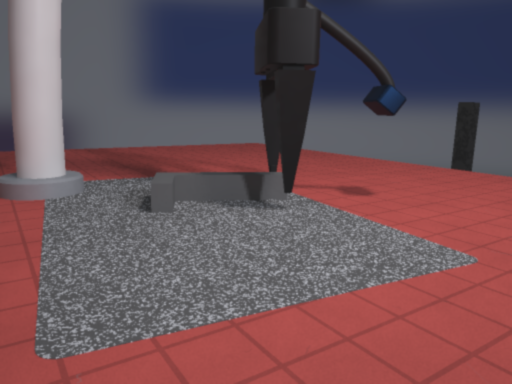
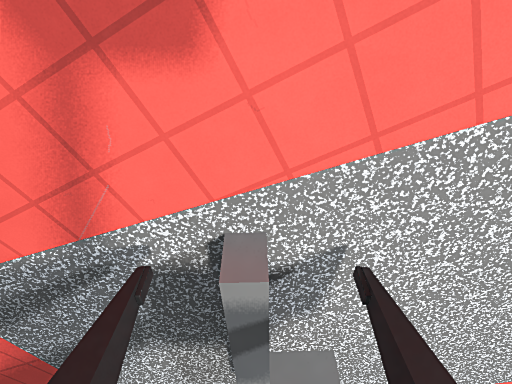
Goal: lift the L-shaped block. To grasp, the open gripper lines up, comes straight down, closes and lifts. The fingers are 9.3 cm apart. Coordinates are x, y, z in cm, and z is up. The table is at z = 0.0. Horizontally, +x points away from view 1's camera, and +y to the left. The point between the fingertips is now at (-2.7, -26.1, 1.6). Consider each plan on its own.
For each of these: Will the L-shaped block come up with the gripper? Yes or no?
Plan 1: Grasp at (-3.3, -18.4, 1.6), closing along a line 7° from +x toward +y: Yes
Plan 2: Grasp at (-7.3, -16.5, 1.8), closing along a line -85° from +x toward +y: Yes
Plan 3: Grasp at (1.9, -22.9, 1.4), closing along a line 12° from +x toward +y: No
